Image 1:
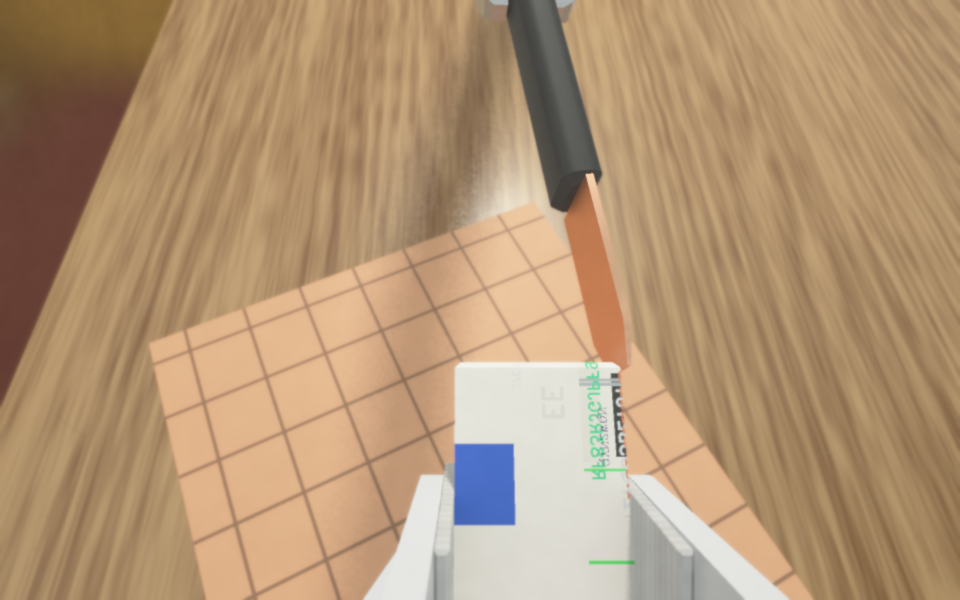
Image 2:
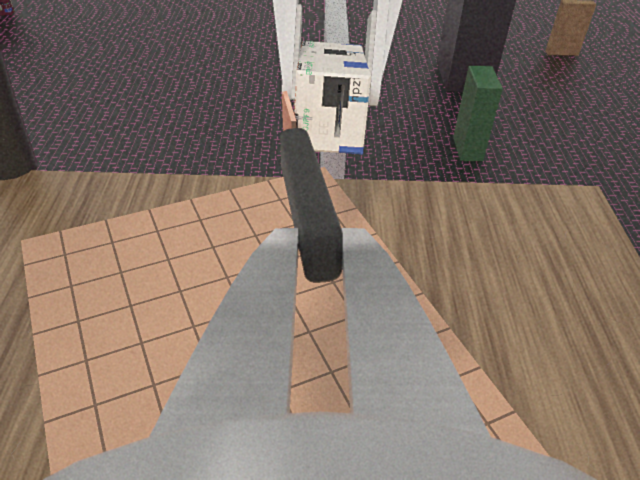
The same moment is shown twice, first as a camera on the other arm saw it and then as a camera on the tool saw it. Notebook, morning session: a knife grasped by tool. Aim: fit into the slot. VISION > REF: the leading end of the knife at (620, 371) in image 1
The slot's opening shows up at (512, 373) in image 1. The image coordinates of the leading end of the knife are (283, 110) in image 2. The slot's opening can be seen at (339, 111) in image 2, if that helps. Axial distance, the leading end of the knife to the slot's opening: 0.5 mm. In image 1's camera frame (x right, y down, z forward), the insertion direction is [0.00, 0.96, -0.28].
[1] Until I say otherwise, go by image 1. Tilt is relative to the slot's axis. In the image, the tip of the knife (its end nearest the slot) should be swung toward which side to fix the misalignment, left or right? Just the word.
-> left
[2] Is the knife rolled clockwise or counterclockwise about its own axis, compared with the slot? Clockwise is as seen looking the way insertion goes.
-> Counterclockwise
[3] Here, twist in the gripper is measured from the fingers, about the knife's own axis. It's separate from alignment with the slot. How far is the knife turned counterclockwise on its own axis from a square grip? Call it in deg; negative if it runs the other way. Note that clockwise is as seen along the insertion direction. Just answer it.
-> 0
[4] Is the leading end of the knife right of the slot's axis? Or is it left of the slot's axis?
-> Right
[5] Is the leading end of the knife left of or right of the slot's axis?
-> Right
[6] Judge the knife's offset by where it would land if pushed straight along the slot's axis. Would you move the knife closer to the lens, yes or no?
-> Yes
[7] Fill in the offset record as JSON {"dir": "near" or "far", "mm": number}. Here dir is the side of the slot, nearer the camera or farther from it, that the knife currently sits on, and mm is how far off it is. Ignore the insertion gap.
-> {"dir": "far", "mm": 4.5}
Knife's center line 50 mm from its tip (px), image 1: (566, 156)
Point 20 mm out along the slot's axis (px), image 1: (510, 276)
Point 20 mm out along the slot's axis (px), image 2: (340, 126)
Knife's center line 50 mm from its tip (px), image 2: (298, 163)
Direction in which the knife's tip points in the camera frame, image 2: [-0.14, -0.52, 0.84]
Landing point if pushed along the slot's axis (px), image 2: (283, 109)
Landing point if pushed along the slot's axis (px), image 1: (620, 373)
